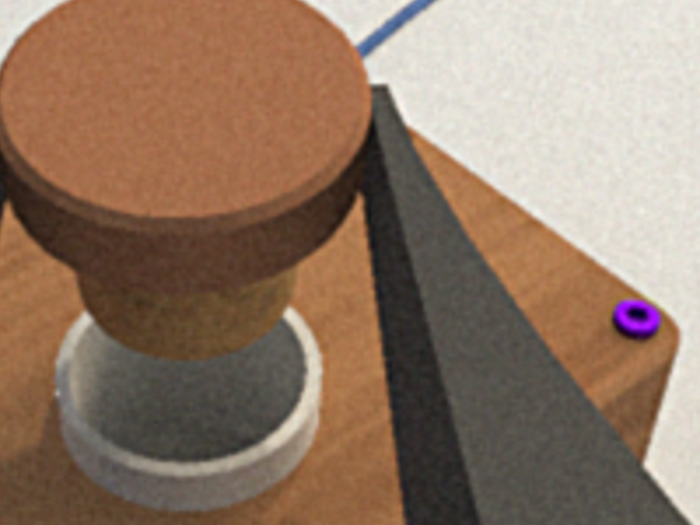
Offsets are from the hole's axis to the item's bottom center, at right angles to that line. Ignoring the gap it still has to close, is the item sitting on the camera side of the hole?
No

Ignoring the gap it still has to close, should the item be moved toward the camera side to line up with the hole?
Yes

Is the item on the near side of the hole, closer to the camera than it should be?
No

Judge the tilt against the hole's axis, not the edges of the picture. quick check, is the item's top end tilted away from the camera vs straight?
no

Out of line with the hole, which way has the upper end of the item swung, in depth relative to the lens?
Toward the lens
